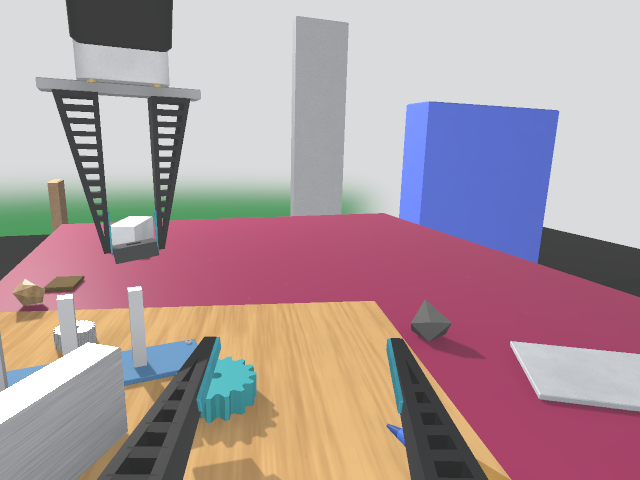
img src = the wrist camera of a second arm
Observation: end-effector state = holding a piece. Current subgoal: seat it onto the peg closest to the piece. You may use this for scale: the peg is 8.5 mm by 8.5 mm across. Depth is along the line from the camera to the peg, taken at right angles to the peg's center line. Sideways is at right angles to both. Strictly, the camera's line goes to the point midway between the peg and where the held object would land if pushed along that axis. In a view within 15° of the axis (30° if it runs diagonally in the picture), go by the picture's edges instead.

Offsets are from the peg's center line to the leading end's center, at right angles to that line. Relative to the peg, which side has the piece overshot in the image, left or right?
Right

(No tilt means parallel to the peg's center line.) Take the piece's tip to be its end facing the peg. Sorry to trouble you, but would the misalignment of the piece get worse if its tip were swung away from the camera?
No

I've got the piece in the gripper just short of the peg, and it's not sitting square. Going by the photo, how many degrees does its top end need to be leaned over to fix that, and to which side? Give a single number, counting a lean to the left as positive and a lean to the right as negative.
-8°
